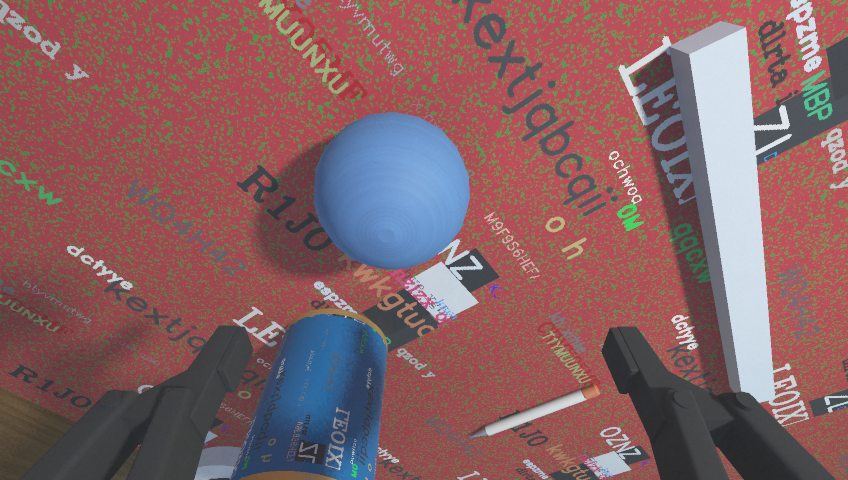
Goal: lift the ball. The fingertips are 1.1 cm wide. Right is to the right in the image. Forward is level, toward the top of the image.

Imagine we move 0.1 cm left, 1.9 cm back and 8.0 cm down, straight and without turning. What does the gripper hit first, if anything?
Nothing
